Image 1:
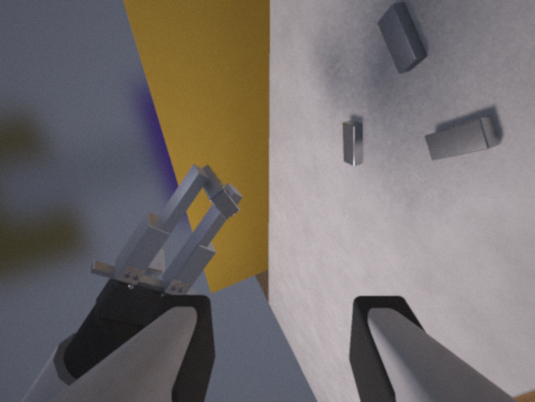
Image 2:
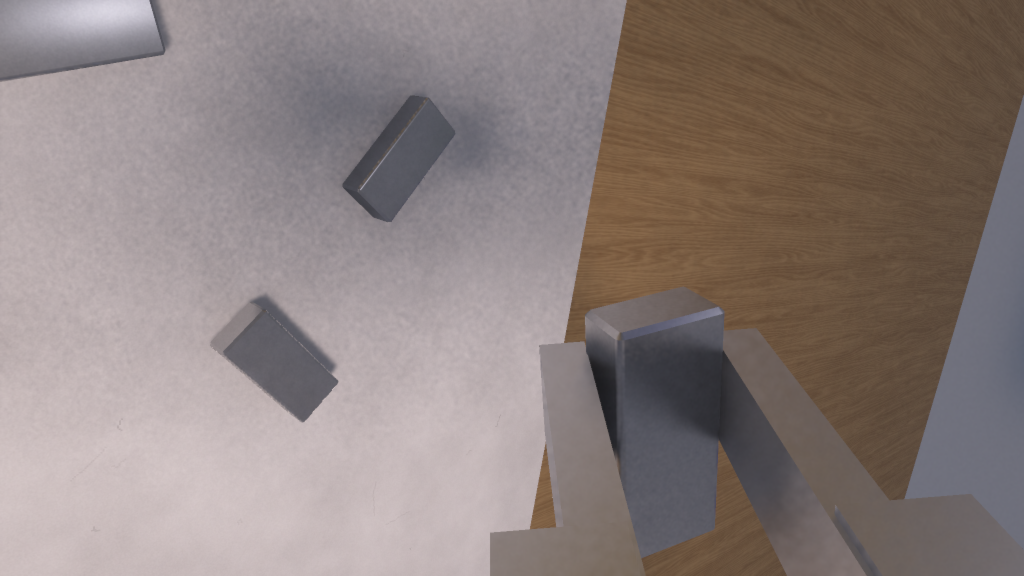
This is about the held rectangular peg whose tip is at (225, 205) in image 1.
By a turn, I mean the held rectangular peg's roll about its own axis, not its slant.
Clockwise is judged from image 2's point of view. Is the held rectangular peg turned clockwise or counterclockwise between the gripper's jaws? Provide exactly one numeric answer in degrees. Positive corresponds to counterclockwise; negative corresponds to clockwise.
+21
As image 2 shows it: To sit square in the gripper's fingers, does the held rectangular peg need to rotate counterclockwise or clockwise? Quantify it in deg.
Clockwise, 21°
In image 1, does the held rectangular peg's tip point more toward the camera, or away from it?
Toward
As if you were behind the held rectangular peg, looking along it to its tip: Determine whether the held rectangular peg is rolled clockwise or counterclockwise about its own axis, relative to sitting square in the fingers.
Counterclockwise
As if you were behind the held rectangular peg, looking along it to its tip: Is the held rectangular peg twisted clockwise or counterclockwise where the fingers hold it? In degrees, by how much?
Counterclockwise, 21°
